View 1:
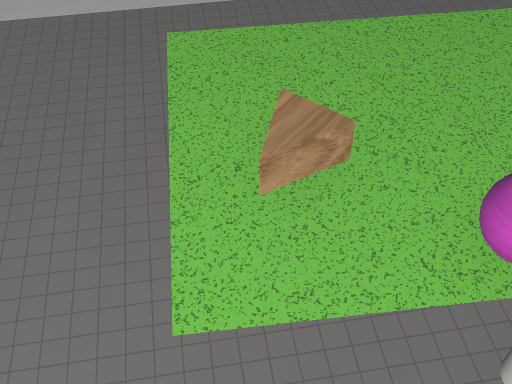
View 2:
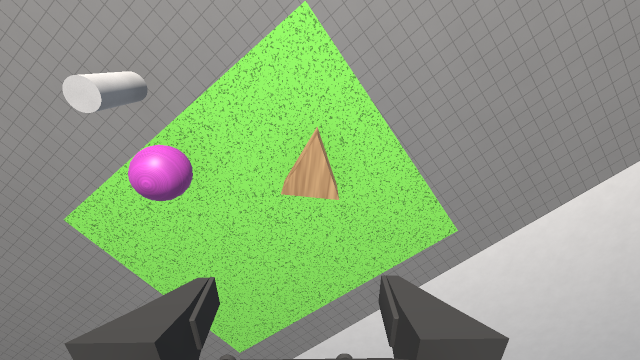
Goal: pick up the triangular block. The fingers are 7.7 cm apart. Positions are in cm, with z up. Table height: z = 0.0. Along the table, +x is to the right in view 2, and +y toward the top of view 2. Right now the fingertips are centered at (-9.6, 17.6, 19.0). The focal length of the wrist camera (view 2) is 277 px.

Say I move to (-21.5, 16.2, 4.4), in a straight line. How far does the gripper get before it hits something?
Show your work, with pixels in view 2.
Path of the gripper's tip: (298, 289) to (186, 187)
Height above the table: 19.0 cm to 4.4 cm
After 17.2 cm, a finger hits the ball at (145, 184).
Answer: About 17.2 cm

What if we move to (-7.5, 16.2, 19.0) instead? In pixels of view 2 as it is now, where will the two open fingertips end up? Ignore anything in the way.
(265, 312) and (420, 310)

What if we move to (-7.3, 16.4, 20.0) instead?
(265, 327) and (433, 326)
